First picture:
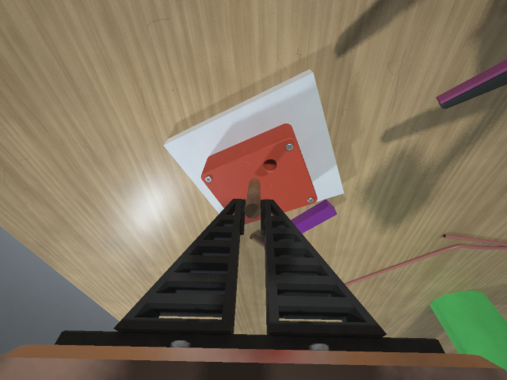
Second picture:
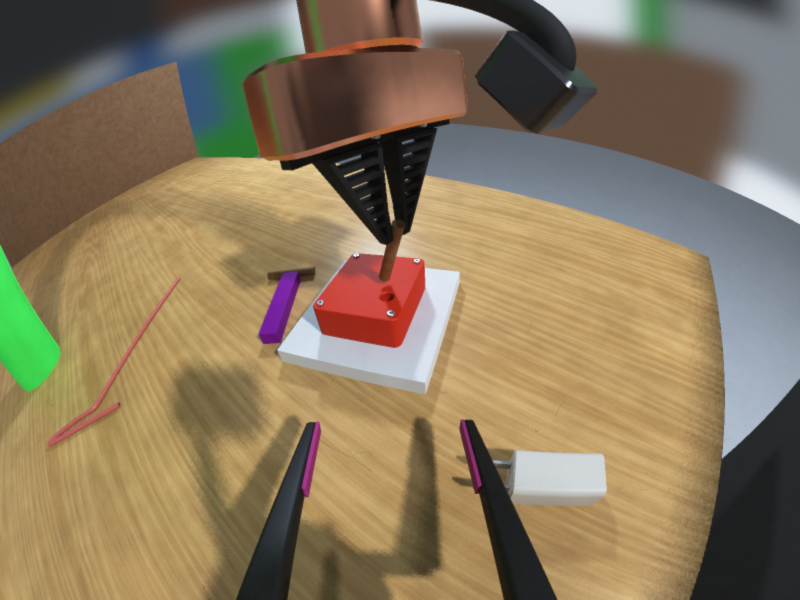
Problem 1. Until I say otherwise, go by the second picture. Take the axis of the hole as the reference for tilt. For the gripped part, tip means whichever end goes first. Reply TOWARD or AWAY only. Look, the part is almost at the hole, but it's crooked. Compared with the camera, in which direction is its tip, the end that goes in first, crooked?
AWAY
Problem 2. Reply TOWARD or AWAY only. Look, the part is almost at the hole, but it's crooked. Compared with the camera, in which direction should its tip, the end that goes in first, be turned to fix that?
TOWARD
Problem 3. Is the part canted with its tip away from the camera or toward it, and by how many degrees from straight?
Tip away from the camera, 17°
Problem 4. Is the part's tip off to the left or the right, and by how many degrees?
The left, 15°
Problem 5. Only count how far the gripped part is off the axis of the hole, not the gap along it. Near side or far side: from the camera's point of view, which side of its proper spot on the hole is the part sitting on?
Far side
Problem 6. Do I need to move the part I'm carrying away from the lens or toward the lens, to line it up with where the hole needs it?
I need to move it toward the lens.
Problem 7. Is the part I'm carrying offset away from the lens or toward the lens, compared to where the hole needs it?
It's offset away from the lens.
